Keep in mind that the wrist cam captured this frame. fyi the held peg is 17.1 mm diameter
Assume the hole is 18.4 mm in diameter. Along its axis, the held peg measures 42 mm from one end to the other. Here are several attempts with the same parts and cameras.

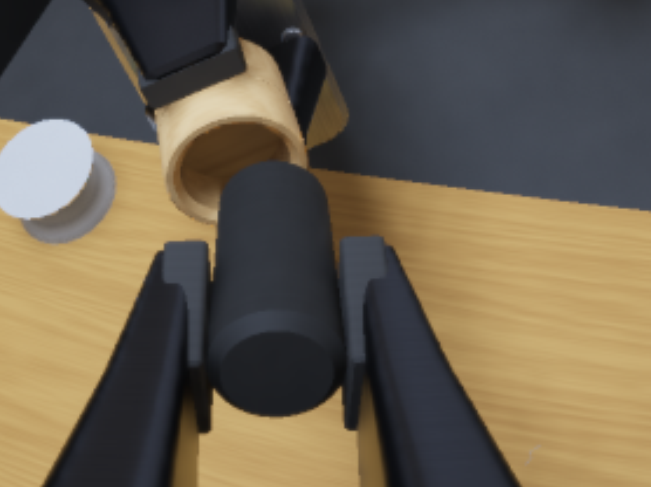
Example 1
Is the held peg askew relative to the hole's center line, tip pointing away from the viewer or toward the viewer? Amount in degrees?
Away, 13 degrees
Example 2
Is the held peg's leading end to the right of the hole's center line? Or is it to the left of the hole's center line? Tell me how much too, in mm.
Right, 4.4 mm
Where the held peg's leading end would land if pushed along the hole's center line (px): [265, 176]
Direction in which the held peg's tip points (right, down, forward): [0.03, -0.33, 0.94]

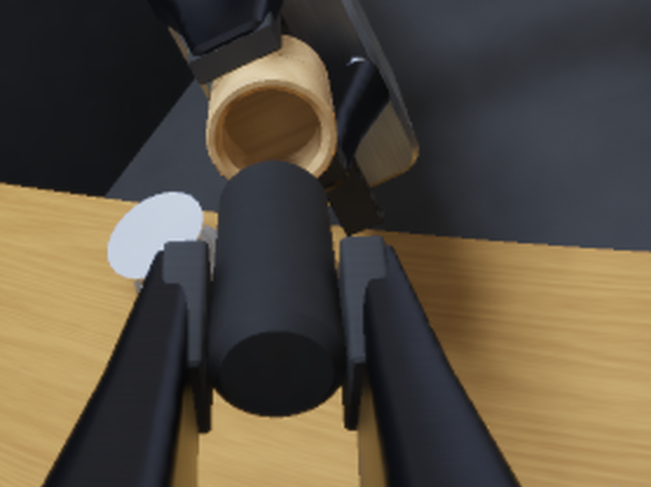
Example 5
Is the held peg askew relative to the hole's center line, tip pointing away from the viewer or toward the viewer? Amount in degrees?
0 degrees
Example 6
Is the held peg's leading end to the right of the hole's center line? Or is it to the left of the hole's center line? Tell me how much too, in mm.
0.0 mm
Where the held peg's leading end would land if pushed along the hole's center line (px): [271, 138]
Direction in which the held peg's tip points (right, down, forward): [0.03, -0.33, 0.94]

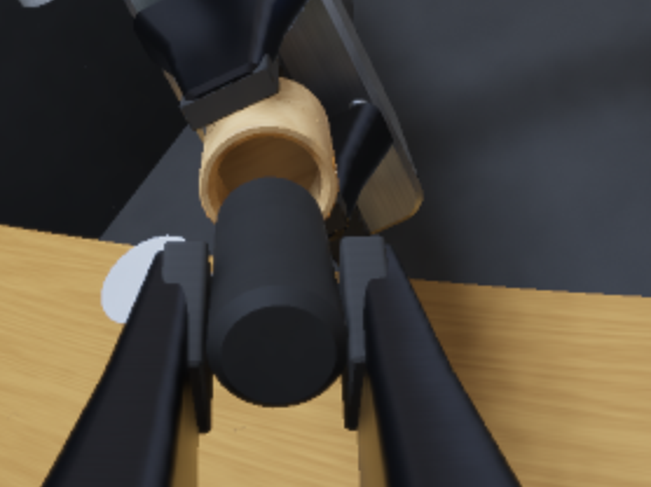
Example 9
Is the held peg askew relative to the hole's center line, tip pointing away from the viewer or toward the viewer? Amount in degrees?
Away, 7 degrees
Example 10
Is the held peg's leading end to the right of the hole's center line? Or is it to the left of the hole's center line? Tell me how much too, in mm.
Right, 0.1 mm
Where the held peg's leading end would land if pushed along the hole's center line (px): [269, 189]
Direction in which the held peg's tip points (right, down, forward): [0.01, -0.18, 0.98]

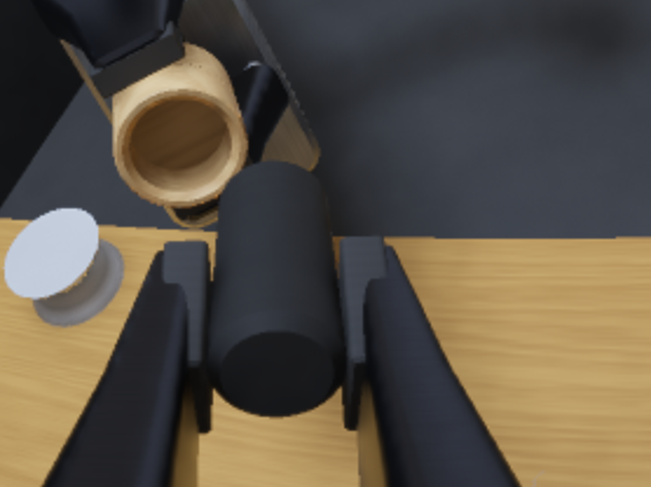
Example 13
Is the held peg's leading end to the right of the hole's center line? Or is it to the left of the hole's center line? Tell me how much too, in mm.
Right, 12.7 mm
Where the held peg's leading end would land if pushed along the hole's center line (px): [254, 146]
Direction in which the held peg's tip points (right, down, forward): [0.03, -0.33, 0.94]

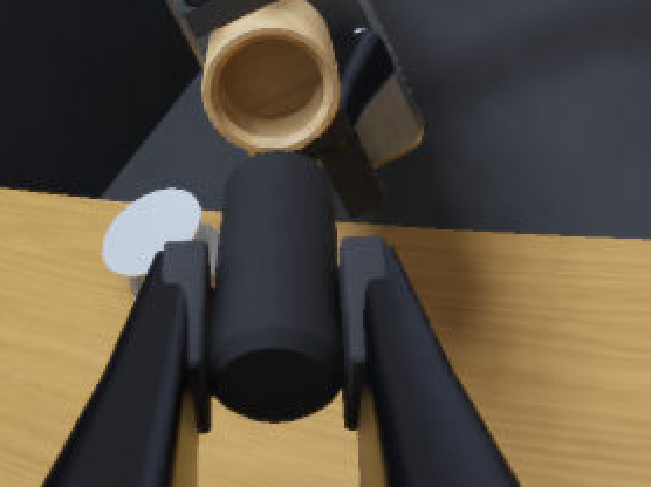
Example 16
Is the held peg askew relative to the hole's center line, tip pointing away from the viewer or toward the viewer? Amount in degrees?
Toward, 8 degrees
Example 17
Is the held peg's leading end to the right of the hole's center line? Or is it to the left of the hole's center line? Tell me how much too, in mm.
Right, 0.8 mm
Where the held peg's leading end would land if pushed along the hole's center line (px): [277, 142]
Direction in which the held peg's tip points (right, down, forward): [0.06, -0.43, 0.90]

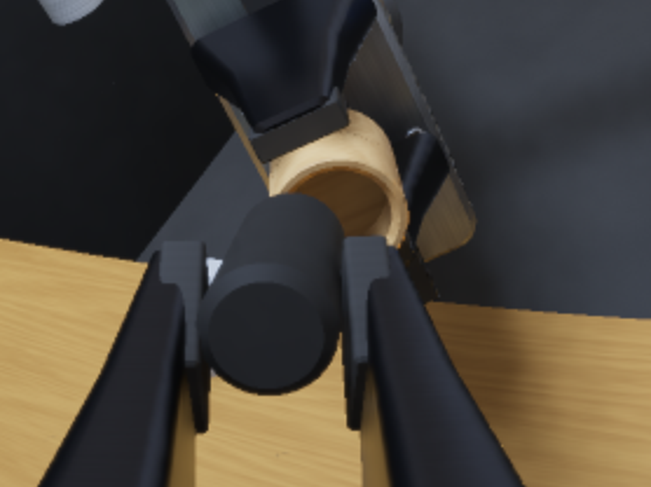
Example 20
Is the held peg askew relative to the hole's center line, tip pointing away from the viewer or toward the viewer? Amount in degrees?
Away, 14 degrees
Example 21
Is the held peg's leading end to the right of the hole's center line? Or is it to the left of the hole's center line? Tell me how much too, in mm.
Left, 7.9 mm
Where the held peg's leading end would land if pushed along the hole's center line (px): [291, 214]
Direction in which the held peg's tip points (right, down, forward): [0.14, -0.05, 0.99]

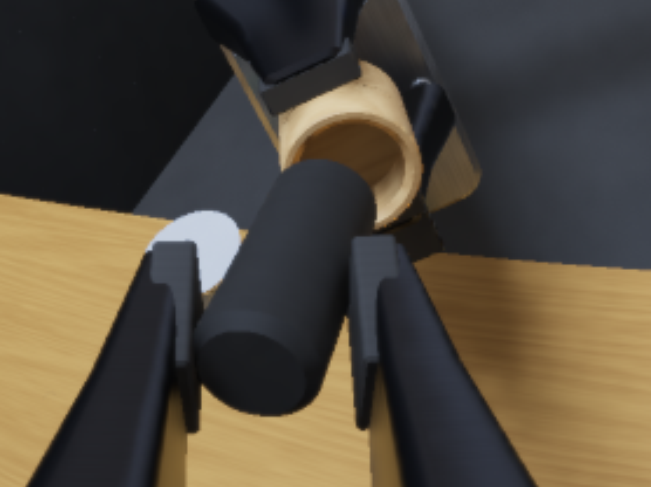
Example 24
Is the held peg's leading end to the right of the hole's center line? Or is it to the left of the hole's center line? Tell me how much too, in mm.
Left, 5.0 mm
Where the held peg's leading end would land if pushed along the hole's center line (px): [321, 171]
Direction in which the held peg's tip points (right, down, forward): [0.30, -0.35, 0.89]
